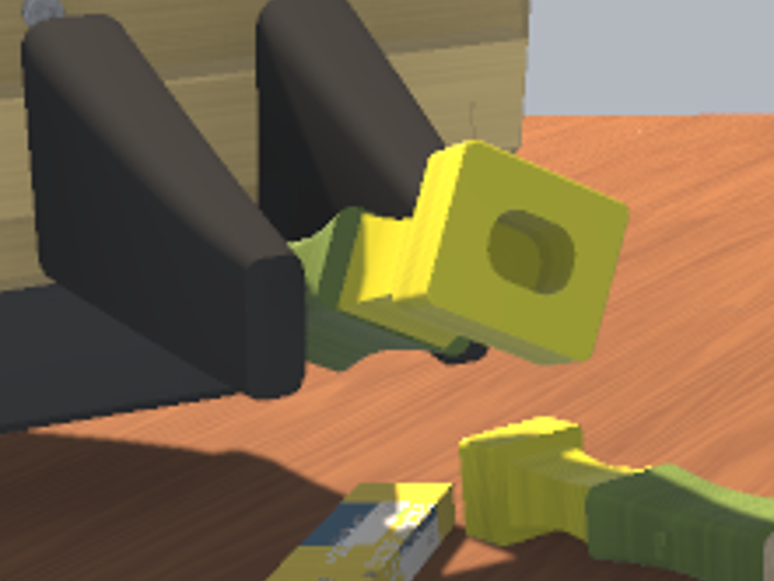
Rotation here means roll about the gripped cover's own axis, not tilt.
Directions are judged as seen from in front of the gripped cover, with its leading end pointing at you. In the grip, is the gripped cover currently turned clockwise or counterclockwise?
clockwise

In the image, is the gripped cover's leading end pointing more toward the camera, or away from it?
toward

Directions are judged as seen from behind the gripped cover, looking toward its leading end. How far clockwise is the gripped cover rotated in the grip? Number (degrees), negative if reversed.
-28

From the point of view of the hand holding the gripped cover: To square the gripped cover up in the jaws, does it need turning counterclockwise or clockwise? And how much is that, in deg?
clockwise, 28°
